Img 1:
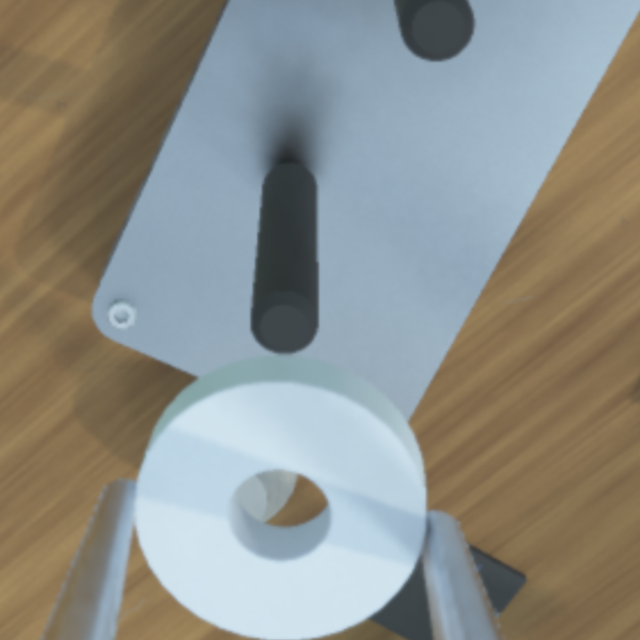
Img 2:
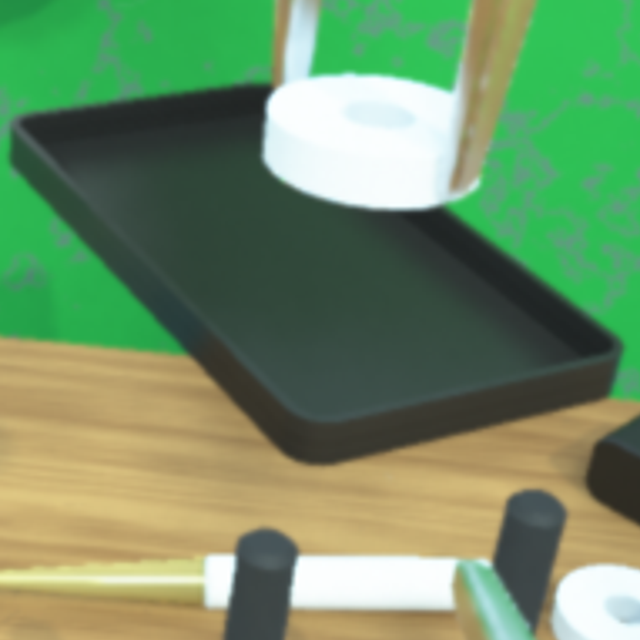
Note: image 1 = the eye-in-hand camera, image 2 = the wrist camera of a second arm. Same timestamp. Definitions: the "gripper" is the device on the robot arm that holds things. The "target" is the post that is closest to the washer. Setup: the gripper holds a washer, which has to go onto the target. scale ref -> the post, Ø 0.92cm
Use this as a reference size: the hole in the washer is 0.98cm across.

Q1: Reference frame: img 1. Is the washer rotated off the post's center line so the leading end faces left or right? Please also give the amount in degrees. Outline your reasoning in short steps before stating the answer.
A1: Leading end at (283,483)
10 mm back along its center line: (277,533)
If it were straight, that would be at (281,535)
The difference has a component of 4.6 px left
At about 10.84 px/mm, that's 4.6 / 10.84 = 0.4 mm
Its back end leans asin(0.4 / 10) = 2° that way, so its leading end points right
Answer: 2° right
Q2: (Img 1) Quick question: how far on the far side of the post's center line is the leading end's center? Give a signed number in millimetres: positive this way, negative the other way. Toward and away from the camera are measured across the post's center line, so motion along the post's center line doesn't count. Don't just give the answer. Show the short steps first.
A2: Img 1: leading end at (283,483), post at (284,327)
Img 2: leading end at (371,164), post at (268,541)
Let g be the gap along the axis, d the offset away from img 1's camera, and s the offset to the right in img 1
s ≈ 0.6 mm
In img 1 it looks 15.3 mm out along the axis: 0.39 g + 0.92 d = 15.3
In img 2 it looks 49.6 mm out along the axis: 0.8 g - 0.47 d - 0.38 s = 49.6
Solving: g = 57.7 mm, d = -7.8 mm
Answer: -7.8
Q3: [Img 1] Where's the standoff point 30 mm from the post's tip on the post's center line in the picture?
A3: (279,429)
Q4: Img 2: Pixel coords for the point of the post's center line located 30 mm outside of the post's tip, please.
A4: (295,365)
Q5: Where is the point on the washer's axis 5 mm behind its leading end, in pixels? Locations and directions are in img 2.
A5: (376,127)
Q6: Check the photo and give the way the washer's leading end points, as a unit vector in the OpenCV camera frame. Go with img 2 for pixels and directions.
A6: [-0.05, 0.86, 0.50]
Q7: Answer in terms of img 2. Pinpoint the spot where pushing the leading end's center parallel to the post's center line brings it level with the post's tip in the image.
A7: (310,523)
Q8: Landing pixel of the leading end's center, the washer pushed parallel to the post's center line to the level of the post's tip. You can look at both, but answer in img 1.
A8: (291,270)
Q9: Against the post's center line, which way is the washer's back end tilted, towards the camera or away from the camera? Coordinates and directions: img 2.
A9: Away
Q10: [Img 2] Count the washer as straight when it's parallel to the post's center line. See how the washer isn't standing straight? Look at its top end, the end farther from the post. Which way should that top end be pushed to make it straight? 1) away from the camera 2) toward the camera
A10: 2
